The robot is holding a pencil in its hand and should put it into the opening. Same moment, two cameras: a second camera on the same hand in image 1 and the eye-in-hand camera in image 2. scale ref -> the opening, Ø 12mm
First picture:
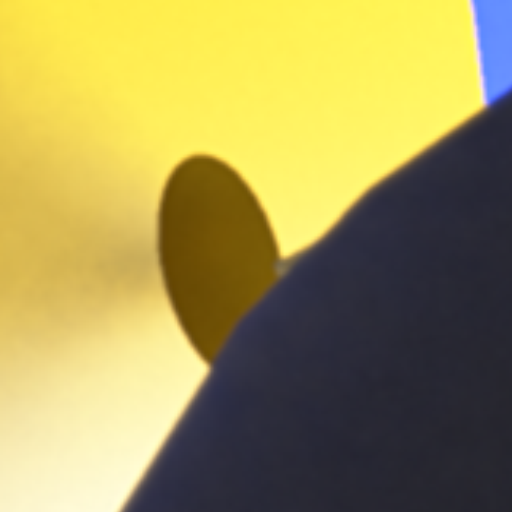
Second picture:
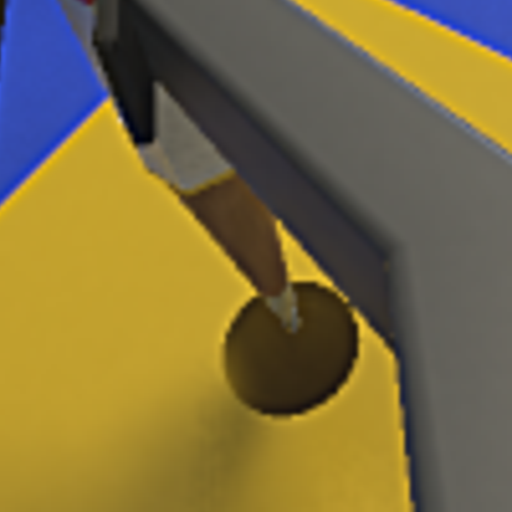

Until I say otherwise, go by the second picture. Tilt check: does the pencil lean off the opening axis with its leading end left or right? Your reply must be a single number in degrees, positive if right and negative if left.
2
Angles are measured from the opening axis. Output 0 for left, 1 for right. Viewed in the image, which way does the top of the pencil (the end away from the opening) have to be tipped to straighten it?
1
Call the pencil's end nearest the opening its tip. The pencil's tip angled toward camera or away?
toward
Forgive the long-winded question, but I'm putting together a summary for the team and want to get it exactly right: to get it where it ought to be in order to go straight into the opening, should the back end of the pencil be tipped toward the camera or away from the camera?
Toward
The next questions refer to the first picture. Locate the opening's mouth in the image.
[225, 268]
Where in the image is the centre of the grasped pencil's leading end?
[280, 270]
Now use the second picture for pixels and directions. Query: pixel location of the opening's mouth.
[290, 346]
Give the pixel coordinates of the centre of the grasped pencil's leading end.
[293, 324]
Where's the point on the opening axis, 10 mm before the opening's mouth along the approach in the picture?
[258, 274]
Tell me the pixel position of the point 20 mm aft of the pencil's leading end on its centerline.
[211, 160]
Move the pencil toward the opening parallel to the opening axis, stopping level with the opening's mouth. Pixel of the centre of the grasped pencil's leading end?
[301, 341]
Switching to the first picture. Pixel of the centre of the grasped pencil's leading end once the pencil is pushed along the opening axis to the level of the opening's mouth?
[235, 281]
